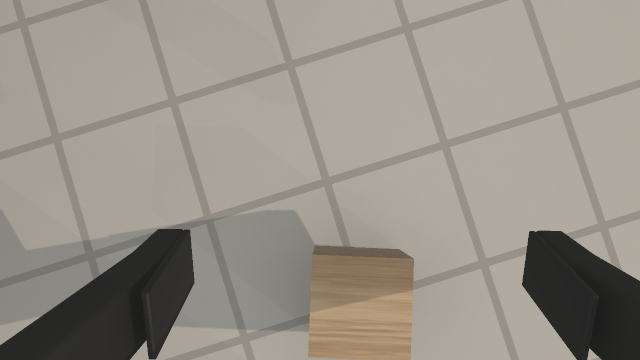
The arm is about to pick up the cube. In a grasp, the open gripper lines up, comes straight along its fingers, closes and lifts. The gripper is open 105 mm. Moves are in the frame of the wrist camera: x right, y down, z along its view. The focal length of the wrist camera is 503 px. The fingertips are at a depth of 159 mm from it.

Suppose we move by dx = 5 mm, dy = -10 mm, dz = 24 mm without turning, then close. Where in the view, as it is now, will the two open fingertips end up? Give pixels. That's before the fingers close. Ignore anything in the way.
(222, 218) and (511, 220)

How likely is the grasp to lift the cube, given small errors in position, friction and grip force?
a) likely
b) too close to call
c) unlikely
b

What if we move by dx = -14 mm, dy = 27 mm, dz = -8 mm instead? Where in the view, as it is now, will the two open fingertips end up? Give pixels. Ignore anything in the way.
(139, 348) and (488, 351)

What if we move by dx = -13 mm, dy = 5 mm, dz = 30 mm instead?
(179, 258) and (458, 259)

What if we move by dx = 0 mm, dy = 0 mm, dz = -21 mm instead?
(174, 267) and (555, 269)
